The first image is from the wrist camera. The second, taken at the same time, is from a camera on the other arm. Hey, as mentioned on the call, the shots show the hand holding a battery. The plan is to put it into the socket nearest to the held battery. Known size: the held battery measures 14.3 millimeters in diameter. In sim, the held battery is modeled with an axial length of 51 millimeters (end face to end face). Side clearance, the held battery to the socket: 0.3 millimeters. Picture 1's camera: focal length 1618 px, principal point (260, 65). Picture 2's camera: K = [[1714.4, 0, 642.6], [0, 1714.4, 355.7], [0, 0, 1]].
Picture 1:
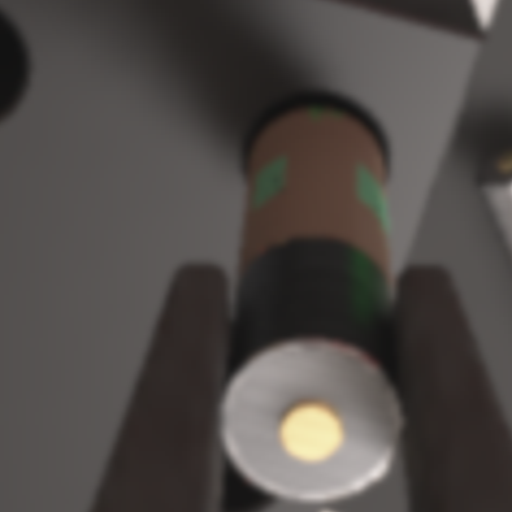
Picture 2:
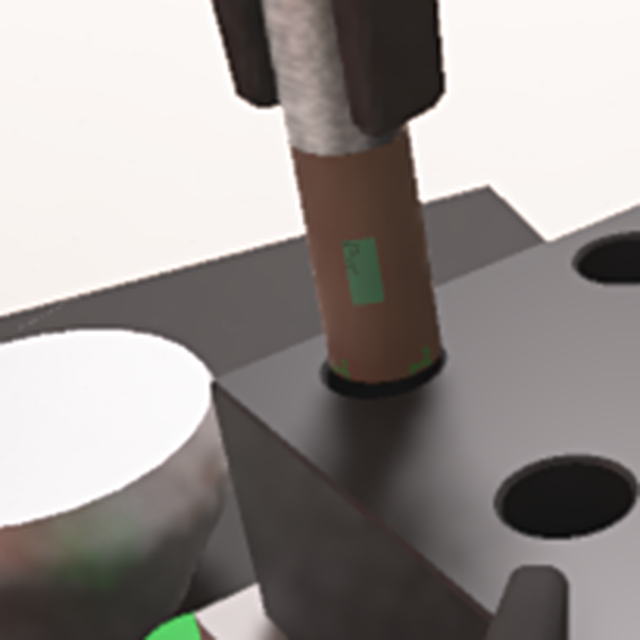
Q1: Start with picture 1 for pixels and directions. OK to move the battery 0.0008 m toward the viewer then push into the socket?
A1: Yes. It's already straight, so go ahead.
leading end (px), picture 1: (316, 170)
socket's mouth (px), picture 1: (315, 159)
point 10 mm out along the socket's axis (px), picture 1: (316, 197)
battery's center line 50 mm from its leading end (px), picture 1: (311, 424)
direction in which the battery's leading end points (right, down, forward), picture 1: [0.04, -0.33, 0.94]
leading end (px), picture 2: (386, 354)
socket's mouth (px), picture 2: (383, 364)
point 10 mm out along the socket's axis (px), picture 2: (370, 295)
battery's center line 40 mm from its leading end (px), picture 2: (336, 56)
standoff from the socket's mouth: 0.0011 m
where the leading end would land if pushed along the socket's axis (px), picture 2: (387, 361)
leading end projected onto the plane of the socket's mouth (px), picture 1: (316, 166)
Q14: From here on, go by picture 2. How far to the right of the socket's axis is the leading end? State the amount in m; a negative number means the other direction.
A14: 0.0006
